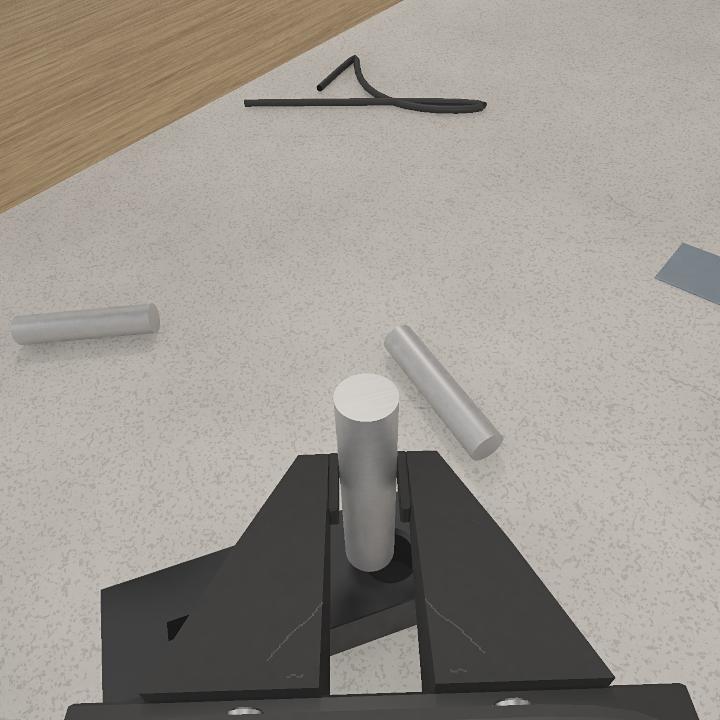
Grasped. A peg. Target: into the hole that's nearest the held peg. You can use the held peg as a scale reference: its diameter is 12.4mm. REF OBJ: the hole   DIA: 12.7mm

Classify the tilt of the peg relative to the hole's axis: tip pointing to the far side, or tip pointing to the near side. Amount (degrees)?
near side, 6°

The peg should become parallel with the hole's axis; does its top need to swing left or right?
left

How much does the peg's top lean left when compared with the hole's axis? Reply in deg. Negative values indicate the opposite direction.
-4

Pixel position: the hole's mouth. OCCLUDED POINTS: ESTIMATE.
[390, 554]

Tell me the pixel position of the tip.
[369, 548]

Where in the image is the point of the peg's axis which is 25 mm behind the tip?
[368, 493]

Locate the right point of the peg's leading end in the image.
[393, 545]

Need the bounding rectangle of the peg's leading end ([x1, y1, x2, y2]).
[345, 527, 393, 571]

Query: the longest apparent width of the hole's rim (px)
48 px

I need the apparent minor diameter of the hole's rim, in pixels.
47 px

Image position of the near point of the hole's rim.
[394, 578]

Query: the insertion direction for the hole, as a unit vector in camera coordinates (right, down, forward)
[0.08, 0.63, 0.77]

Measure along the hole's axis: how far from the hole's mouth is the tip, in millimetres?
5.5 mm

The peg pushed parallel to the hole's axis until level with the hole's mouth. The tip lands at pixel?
[371, 556]

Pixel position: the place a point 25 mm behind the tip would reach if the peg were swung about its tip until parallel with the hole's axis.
[361, 505]

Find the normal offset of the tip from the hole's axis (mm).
5.0 mm

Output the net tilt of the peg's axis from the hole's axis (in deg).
8°
